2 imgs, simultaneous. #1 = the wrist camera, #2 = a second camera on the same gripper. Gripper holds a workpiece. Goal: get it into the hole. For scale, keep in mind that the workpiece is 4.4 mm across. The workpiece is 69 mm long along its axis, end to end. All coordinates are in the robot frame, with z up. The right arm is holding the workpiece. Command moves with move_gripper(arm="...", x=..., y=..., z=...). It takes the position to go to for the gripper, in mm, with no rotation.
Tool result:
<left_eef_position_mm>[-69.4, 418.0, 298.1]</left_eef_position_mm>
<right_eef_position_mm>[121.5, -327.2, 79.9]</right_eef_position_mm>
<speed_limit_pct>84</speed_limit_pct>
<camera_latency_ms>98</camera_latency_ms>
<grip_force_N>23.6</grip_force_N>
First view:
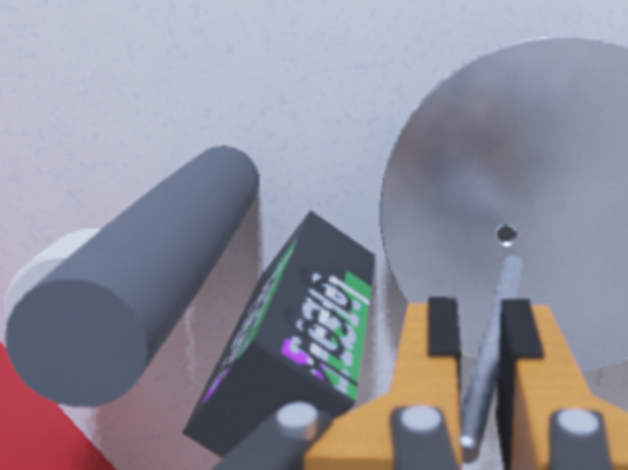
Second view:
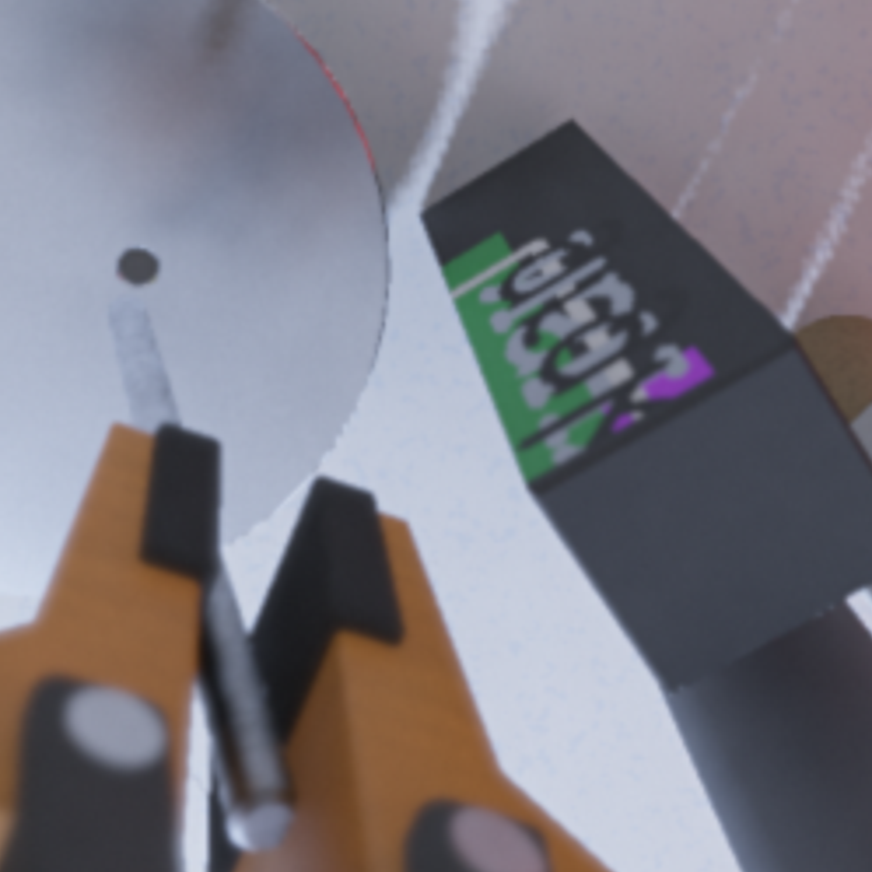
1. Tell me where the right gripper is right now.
[121.5, -327.2, 79.9]
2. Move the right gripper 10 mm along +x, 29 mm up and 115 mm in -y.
move_gripper(arm="right", x=131.5, y=-442.2, z=108.9)
